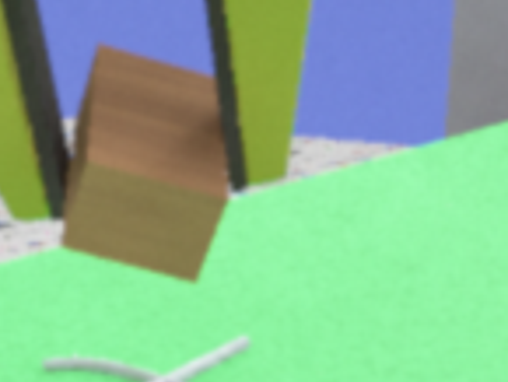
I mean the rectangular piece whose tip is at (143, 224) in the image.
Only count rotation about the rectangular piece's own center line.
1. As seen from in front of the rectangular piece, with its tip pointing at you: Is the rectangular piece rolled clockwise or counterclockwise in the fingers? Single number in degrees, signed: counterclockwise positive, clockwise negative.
-26.8
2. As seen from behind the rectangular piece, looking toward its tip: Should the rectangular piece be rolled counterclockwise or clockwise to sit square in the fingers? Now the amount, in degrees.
clockwise, 26.8°
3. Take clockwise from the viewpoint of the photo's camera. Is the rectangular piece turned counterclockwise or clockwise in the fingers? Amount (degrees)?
clockwise, 26.8°
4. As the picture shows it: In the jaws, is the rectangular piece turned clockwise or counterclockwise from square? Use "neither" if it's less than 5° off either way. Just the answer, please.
clockwise
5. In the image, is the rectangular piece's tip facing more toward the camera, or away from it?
toward
